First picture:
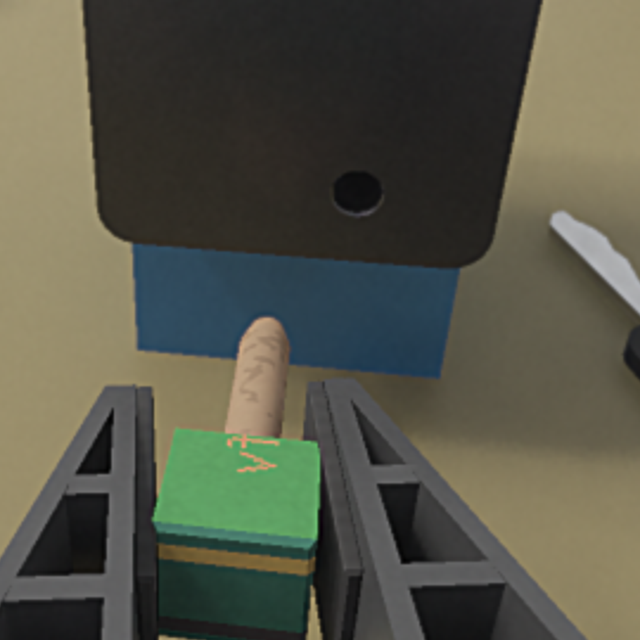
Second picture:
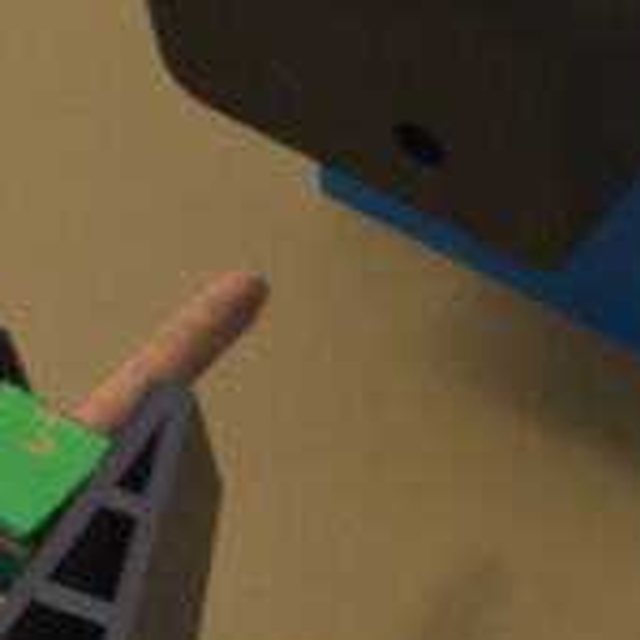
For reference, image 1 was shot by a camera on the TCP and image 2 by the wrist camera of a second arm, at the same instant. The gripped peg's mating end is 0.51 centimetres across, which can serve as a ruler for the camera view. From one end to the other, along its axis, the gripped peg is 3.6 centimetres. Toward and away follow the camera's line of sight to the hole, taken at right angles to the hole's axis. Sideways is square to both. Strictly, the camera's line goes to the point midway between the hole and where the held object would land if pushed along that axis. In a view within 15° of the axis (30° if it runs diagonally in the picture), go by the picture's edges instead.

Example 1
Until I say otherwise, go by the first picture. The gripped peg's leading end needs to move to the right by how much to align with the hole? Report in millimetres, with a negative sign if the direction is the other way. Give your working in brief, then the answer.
Leading end at (267, 331), hole at (357, 193)
Gap along the axis ≈ 14.8 mm
Pushed straight in, it lands at (278, 250)
Its miss has a component of 74.0 px to the left
Scale that way ≈ 8.86 px/mm
Offset = 74.0 / 8.86 = 8.4 mm
=> 8.4

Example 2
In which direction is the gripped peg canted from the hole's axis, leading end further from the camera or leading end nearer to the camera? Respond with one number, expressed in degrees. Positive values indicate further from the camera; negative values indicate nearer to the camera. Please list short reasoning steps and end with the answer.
Leading end at (267, 331)
30 mm back along its center line: (238, 536)
If it were straight, that would be at (235, 567)
The difference has a component of 28.6 px nearer to the camera
At about 7.98 px/mm, that's 28.6 / 7.98 = 3.6 mm
Its back end leans asin(3.6 / 30) = 7° that way, so its leading end points further from the camera
=> 7

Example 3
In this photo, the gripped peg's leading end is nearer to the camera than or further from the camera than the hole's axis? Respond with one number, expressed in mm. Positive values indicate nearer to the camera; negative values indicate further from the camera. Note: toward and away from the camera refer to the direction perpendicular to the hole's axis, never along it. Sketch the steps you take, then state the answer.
The first picture: leading end at (267, 331), hole at (357, 193)
The second picture: leading end at (253, 283), hole at (418, 147)
Let g be the gap along the axis, d the offset away from the first picture's camera, and s the offset to the right in the first picture
s ≈ -8.4 mm
In the first picture it looks 14.6 mm out along the axis: 0.53 g + 0.85 d + 0.06 s = 14.6
In the second picture it looks 18.6 mm out along the axis: 0.86 g + 0.44 d - 0.26 s = 18.6
Solving: g = 14.7 mm, d = 8.6 mm
=> -8.6
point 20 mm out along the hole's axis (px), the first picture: (354, 305)
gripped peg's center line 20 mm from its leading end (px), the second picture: (107, 424)
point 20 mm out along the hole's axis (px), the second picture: (280, 302)
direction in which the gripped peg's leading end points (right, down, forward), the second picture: [0.53, -0.67, 0.52]
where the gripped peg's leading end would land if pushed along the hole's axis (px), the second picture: (351, 174)
